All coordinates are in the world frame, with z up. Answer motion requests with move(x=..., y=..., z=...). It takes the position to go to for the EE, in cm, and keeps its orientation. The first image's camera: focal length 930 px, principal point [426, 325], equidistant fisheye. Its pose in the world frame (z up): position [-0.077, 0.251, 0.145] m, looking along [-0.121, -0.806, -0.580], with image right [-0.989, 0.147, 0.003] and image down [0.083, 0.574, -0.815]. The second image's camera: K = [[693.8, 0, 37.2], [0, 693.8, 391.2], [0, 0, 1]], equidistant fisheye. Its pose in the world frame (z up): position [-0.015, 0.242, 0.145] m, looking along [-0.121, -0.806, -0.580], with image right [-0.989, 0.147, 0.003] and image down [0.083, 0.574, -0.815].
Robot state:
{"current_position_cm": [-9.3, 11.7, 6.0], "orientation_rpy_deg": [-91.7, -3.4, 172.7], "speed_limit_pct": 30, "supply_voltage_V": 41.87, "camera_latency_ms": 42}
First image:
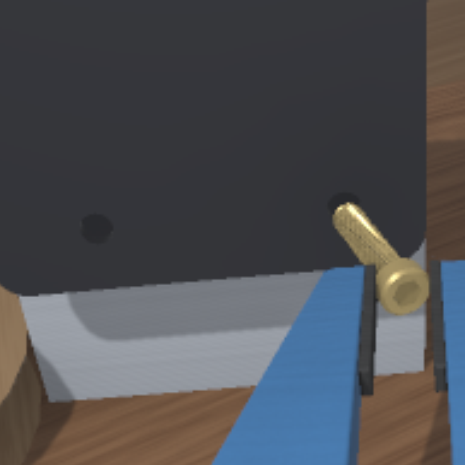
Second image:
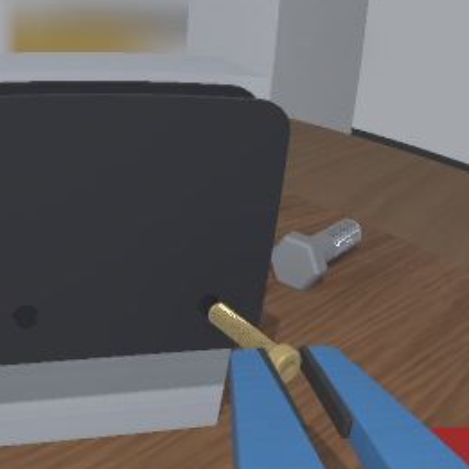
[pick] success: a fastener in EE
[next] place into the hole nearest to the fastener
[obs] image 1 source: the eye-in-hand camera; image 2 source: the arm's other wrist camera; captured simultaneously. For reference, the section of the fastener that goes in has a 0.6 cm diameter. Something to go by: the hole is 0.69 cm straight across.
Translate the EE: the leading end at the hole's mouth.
move(x=-9.3, y=11.2, z=5.9)
